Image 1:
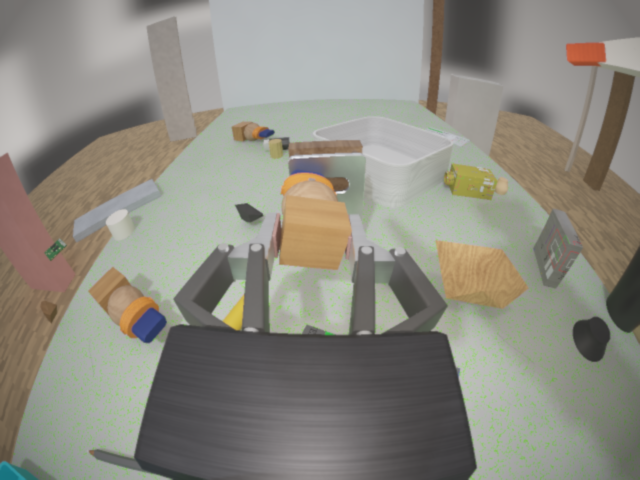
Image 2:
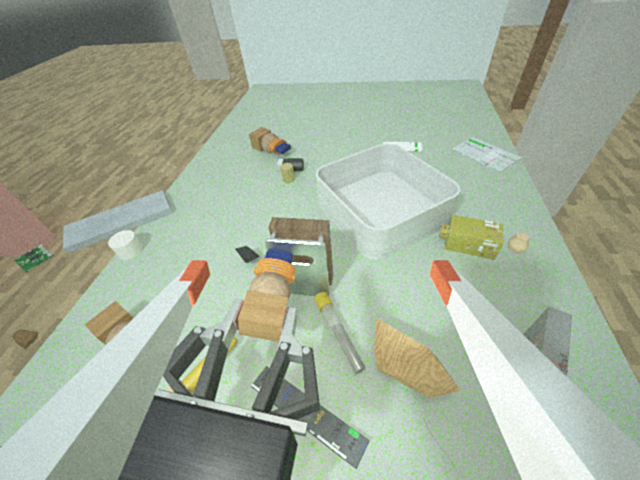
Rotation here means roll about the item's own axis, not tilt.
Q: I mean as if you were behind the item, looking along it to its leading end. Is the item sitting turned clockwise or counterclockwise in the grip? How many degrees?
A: 10° clockwise
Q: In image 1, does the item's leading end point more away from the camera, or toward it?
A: away
